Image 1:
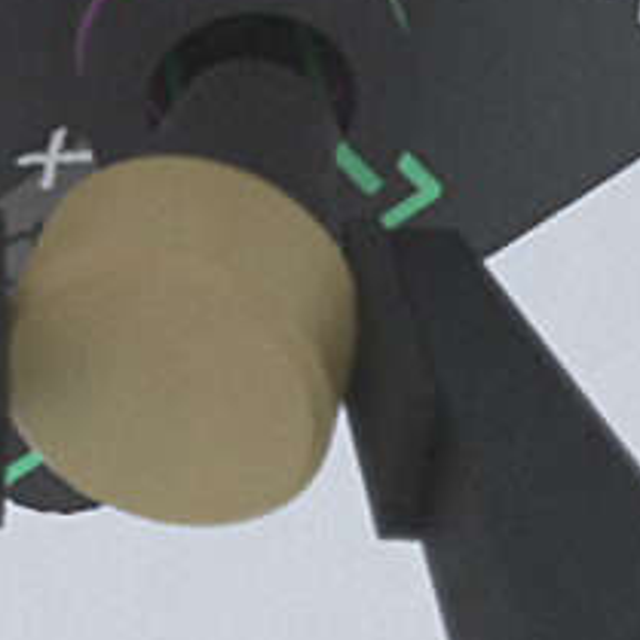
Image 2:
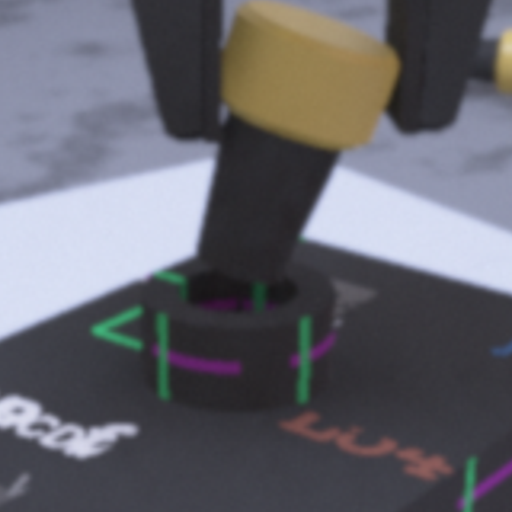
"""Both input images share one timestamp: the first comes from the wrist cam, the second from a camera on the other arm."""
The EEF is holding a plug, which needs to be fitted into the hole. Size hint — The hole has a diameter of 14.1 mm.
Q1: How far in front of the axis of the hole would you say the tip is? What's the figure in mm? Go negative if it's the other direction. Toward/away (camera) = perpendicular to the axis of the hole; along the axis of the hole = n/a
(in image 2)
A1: 0.0
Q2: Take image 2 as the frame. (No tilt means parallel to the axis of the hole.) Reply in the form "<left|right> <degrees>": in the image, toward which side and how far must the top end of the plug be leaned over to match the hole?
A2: left 18
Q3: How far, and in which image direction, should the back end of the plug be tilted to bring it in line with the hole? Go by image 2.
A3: 18° to the left
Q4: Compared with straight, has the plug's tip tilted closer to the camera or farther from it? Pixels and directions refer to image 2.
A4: Closer to the camera.
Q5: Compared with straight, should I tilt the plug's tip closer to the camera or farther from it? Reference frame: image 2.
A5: Farther from the camera.
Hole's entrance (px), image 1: x=251, y=102
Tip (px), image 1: x=257, y=128
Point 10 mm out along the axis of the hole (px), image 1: x=271, y=190
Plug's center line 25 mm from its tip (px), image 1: x=169, y=362
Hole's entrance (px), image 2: x=237, y=289
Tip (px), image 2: x=237, y=263
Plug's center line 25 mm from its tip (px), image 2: x=310, y=57
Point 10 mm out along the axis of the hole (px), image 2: x=238, y=207
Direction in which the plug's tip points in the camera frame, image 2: [-0.32, 0.86, 0.39]
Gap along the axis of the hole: 3.2 mm
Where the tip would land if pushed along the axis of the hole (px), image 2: x=237, y=289
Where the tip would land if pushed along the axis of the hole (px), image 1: x=251, y=102
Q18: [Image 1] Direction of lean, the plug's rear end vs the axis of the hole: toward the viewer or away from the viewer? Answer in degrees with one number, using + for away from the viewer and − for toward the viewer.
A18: -6
